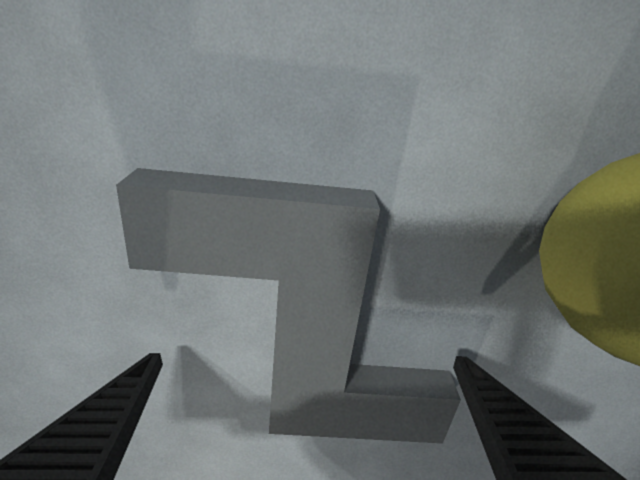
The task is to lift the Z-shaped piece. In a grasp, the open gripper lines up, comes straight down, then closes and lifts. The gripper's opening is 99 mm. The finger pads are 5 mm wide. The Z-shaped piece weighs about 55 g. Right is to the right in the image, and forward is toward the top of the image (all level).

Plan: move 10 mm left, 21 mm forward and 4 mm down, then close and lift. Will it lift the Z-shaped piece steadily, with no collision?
Yes

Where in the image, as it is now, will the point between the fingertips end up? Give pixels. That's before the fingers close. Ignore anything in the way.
(275, 303)

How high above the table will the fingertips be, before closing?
7 mm
